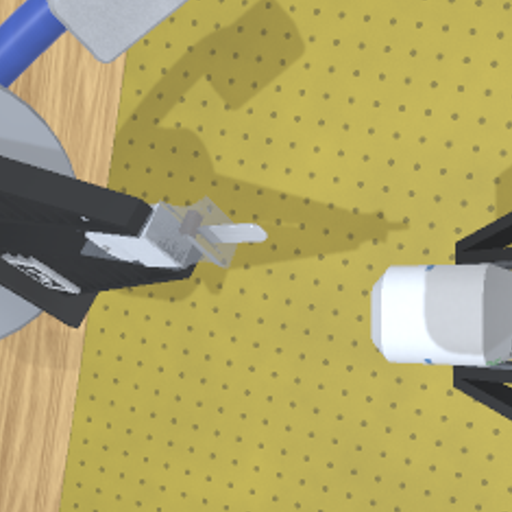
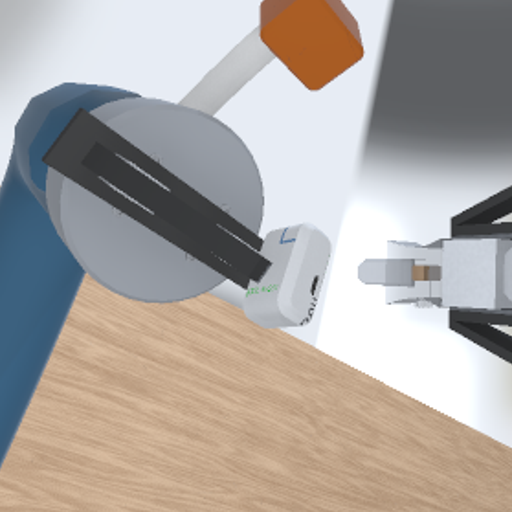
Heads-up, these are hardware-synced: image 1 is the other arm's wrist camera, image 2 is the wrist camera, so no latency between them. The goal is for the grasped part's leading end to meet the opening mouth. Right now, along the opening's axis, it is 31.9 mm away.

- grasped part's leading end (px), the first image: (262, 231)
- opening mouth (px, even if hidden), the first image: (405, 327)
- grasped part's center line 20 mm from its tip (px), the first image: (185, 235)
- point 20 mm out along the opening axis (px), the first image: (292, 325)
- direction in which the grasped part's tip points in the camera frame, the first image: [0.85, 0.04, -0.53]
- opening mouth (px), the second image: (314, 284)
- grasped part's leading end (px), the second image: (359, 271)
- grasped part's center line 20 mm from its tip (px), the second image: (437, 273)
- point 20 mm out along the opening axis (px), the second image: (372, 276)
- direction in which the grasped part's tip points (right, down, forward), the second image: [-0.74, -0.03, 0.68]
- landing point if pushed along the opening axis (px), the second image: (257, 287)
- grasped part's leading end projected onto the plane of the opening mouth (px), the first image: (425, 224)
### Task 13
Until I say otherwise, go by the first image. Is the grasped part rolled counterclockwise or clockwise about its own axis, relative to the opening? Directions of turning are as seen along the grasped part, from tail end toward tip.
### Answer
counterclockwise
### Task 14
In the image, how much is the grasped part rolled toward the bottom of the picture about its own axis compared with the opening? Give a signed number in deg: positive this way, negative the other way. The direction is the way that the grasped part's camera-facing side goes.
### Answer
-28
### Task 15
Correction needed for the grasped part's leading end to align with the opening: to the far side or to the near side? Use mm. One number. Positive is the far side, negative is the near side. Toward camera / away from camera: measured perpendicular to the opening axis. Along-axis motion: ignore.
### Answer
-10.9
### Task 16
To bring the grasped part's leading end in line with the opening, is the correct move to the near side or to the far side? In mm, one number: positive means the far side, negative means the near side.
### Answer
-10.9
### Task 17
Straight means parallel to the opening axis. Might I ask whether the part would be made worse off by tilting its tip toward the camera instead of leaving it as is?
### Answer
Yes
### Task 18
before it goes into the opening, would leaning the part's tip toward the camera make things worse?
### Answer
yes
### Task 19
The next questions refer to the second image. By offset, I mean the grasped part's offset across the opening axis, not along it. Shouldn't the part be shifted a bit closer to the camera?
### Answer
No
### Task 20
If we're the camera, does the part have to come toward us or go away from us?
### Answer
away from us
